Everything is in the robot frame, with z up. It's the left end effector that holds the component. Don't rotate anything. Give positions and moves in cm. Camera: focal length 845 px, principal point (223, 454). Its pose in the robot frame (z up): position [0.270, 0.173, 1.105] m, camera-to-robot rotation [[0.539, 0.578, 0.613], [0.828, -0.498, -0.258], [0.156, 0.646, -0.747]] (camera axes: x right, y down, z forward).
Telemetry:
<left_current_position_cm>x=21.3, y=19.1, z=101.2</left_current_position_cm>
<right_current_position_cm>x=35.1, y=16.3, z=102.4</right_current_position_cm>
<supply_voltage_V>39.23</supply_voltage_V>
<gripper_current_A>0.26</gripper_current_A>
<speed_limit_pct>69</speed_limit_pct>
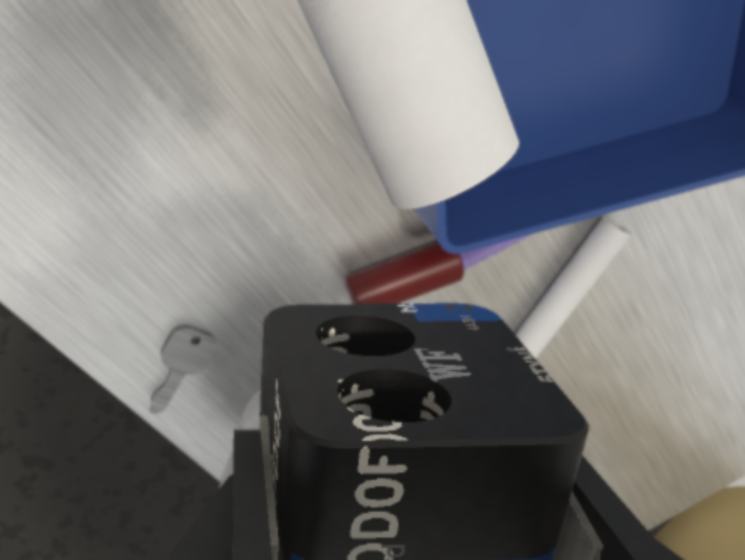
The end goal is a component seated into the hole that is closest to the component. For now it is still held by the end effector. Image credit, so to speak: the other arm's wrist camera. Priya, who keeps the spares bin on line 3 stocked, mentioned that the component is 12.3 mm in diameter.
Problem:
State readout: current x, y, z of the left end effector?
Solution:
x=21.3, y=19.1, z=101.2
